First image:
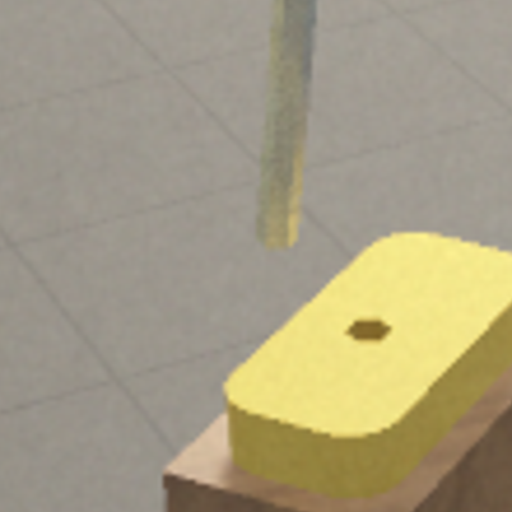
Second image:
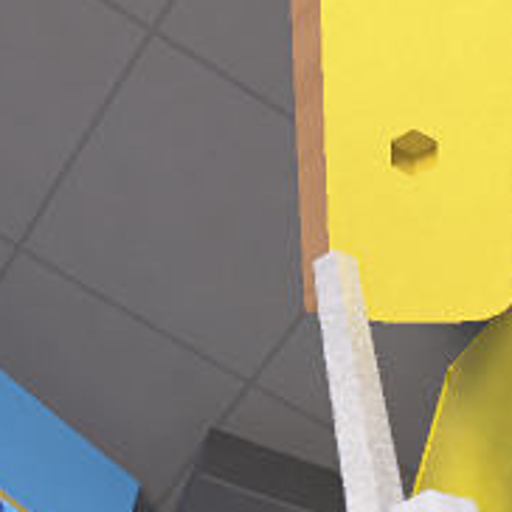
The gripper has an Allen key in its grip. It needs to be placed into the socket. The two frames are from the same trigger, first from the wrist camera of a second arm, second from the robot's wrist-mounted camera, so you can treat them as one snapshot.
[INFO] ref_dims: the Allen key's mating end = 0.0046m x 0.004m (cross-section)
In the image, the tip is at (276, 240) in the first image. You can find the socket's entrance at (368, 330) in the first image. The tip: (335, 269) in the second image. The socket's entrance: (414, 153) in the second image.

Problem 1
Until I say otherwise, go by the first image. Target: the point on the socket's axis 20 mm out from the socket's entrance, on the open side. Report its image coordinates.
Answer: (362, 172)

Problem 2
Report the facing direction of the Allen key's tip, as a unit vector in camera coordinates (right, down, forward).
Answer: [-0.10, 0.86, 0.50]

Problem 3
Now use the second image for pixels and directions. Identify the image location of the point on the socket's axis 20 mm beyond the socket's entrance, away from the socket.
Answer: (413, 246)

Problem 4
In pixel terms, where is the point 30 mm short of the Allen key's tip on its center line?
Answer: (367, 459)

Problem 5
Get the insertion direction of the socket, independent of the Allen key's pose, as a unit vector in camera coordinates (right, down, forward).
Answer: [0.00, -0.41, 0.91]

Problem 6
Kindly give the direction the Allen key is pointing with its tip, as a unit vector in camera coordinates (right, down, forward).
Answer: [-0.14, -0.41, 0.90]

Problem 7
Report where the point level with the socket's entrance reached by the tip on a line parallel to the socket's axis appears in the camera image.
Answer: (341, 208)

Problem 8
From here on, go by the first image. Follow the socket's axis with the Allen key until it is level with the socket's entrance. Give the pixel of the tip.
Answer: (282, 341)

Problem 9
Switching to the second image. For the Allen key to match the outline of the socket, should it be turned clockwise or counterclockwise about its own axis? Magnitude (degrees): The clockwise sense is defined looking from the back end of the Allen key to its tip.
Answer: 0 degrees

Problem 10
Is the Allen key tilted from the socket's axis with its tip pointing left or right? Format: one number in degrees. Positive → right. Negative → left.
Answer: -8

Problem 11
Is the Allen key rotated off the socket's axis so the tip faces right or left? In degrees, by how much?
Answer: Left, 8 degrees

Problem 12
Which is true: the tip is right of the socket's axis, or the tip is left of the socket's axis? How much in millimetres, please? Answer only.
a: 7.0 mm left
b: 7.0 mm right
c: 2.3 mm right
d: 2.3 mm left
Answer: a

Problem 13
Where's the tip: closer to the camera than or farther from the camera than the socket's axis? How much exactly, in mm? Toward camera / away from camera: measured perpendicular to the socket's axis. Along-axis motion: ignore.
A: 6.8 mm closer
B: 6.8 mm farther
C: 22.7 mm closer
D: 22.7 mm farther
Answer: B

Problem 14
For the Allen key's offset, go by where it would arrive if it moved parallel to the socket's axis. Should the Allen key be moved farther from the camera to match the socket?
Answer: No
